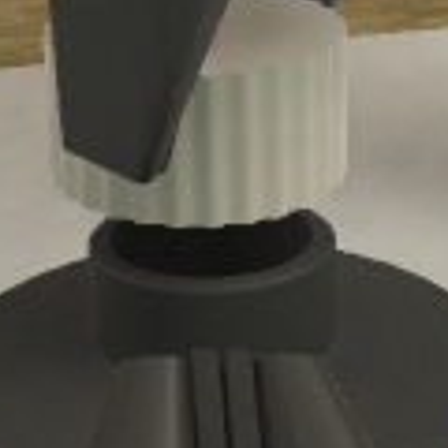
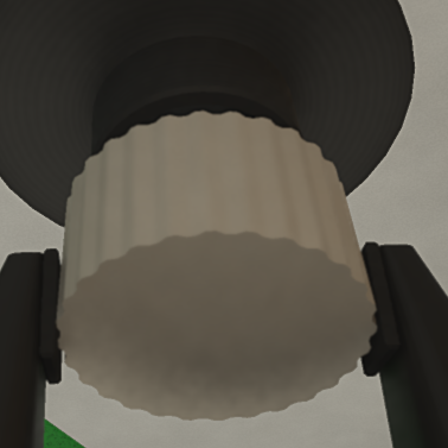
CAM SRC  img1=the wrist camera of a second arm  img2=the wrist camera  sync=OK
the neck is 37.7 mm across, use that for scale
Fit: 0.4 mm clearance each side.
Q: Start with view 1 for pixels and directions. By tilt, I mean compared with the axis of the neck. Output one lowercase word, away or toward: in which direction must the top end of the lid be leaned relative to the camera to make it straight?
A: away
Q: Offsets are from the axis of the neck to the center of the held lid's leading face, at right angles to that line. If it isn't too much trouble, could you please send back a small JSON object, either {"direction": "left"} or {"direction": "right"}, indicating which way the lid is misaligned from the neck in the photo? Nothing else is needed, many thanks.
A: {"direction": "left"}
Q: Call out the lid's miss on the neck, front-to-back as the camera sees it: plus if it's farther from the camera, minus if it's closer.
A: +1 mm
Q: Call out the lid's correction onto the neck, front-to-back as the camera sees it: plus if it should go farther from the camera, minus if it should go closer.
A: -1 mm
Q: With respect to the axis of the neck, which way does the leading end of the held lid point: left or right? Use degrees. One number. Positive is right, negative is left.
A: -1.2
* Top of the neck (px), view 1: (210, 234)
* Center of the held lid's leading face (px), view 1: (197, 164)
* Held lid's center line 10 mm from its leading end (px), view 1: (195, 102)
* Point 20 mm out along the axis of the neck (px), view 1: (204, 108)
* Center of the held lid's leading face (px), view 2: (204, 214)
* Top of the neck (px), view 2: (198, 173)
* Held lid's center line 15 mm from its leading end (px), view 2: (211, 294)
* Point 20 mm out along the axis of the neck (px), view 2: (209, 266)
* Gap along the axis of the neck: 0.011 m
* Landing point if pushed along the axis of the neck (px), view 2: (199, 166)
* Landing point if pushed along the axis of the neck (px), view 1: (200, 233)
